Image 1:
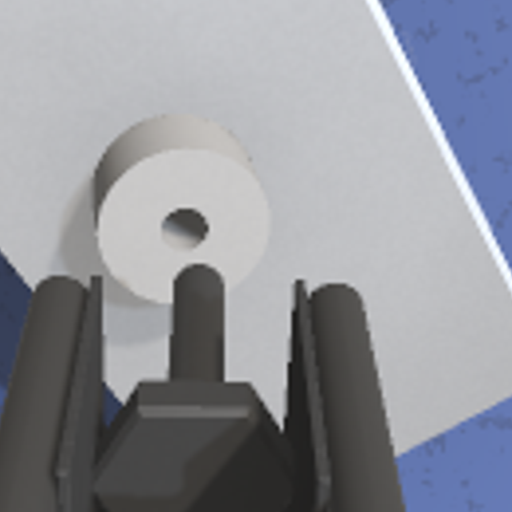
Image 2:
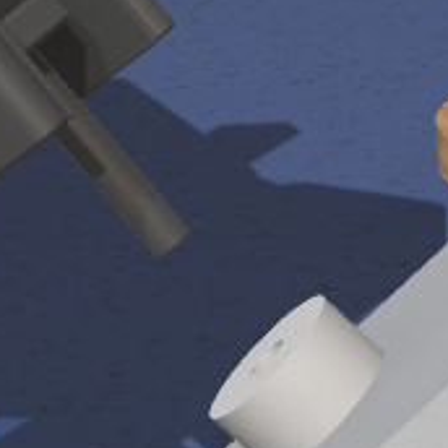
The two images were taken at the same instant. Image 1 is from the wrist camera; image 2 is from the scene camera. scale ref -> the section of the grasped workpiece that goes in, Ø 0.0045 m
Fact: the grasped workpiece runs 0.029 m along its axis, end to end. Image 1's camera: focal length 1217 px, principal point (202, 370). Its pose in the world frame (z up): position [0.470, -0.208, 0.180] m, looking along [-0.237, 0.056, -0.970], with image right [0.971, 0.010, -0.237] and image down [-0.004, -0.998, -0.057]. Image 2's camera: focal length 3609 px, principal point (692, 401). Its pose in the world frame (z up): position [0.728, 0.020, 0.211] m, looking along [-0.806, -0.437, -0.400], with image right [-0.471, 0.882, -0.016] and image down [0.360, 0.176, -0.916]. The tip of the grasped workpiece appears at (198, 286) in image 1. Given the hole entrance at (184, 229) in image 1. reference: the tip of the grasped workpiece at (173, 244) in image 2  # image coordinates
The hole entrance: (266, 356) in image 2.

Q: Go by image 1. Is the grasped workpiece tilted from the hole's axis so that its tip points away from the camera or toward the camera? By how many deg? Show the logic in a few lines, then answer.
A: Tip at (198, 286)
20 mm back along its center line: (195, 416)
If it were straight, that would be at (234, 419)
The difference has a component of 11.7 px toward the camera
At about 10.69 px/mm, that's 11.7 / 10.69 = 1.1 mm
Its back end leans asin(1.1 / 20) = 3° that way, so its tip points away from the camera
Final answer: Away, 3°
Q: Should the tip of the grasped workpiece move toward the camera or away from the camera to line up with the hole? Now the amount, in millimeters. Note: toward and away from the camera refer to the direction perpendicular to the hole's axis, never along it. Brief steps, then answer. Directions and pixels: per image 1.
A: Image 1: tip at (198, 286), hole at (184, 229)
Image 2: tip at (173, 244), hole at (266, 356)
Let g be the gap along the axis, d the offset away from image 1's camera, and s the offset to the right in image 1
s ≈ -0.1 mm
In image 1 it looks 5.1 mm out along the axis: 0.47 g + 0.88 d = 5.1
In image 2 it looks 15.1 mm out along the axis: 0.98 g + 0.12 d - 0.16 s = 15.1
Solving: g = 15.7 mm, d = -2.6 mm
Final answer: Away, 2.6 mm
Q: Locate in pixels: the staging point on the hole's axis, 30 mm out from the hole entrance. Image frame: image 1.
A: (230, 402)
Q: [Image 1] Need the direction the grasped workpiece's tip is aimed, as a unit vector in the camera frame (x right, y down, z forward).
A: [0.01, -0.54, 0.84]
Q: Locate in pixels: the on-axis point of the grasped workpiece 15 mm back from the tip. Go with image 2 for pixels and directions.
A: (79, 133)
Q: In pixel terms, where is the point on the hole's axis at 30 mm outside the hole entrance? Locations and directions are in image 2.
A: (55, 164)
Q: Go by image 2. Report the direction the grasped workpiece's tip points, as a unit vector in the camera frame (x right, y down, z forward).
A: [0.62, 0.76, 0.21]
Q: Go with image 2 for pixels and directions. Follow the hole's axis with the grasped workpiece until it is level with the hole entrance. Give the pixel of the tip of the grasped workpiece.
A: (282, 344)
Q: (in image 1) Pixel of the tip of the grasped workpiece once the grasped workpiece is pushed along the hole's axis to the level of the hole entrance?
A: (177, 207)
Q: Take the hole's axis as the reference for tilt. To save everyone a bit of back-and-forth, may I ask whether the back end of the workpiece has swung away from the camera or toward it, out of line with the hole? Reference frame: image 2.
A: Away
